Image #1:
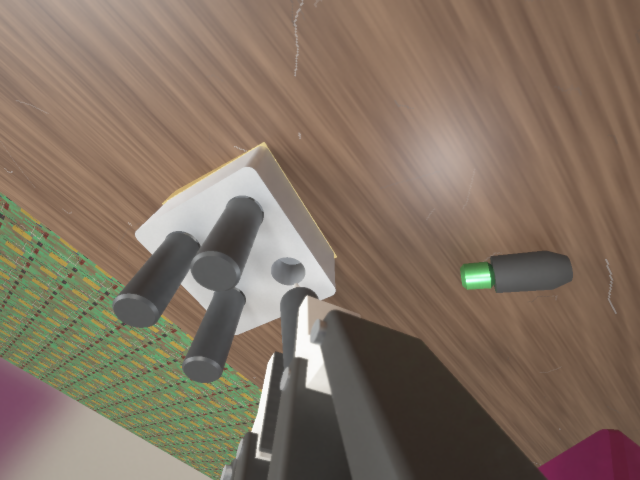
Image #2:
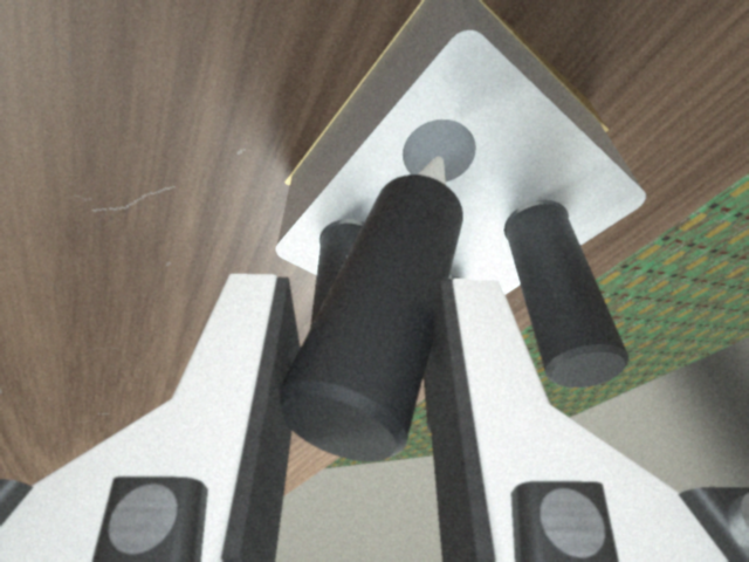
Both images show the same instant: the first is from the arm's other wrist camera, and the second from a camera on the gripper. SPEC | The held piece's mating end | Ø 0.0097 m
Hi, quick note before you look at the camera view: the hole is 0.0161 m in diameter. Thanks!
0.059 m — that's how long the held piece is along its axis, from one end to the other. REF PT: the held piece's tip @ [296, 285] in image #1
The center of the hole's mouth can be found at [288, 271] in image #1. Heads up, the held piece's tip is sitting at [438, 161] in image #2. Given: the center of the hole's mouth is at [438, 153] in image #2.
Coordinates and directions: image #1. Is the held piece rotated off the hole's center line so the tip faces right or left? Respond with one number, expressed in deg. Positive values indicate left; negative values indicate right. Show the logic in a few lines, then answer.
Tip at [296, 285]
10 mm back along its center line: [298, 295]
If it were straight, that would be at [294, 300]
The difference has a component of 3.0 px right
At about 2.45 px/mm, that's 3.0 / 2.45 = 1.2 mm
Its tail end leans asin(1.2 / 10) = 7° that way, so its tip points left
=> 7

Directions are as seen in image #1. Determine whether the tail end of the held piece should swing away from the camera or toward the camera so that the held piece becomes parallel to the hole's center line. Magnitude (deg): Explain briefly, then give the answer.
Tip at [296, 285]
10 mm back along its center line: [298, 295]
If it were straight, that would be at [294, 300]
The difference has a component of 4.9 px toward the camera
At about 1.87 px/mm, that's 4.9 / 1.87 = 2.6 mm
Its tail end leans asin(2.6 / 10) = 15° that way, so its tip points away from the camera
=> Away, 15°

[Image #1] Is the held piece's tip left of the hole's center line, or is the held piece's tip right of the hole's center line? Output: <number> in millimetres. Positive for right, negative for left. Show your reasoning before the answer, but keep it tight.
Tip at [296, 285], hole at [288, 271]
Gap along the axis ≈ 9.4 mm
Pushed straight in, it lands at [297, 272]
Its miss has a component of 9.7 px right
Scale that way ≈ 2.17 px/mm
Offset = 9.7 / 2.17 = 4.5 mm
=> 4.5

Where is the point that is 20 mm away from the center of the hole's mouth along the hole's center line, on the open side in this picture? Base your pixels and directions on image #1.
[283, 300]

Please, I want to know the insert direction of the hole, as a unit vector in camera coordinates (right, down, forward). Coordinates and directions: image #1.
[0.02, -0.52, 0.85]

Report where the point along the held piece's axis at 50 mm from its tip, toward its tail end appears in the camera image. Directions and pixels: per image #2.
[362, 363]

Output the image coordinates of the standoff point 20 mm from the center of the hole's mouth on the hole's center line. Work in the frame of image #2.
[448, 212]

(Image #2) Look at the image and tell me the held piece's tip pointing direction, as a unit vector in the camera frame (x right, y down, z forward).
[0.28, -0.68, 0.68]

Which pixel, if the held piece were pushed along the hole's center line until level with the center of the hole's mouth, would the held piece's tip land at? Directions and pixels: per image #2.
[434, 135]

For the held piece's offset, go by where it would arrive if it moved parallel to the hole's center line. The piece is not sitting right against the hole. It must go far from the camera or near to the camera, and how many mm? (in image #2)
Far from the camera, by 4.5 mm.

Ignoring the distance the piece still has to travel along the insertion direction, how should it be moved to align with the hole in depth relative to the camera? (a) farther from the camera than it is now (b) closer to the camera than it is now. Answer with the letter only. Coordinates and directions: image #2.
a

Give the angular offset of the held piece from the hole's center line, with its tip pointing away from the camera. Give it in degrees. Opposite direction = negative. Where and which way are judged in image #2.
7

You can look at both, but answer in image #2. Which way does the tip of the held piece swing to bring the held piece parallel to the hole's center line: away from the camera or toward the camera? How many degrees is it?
Toward, 7°
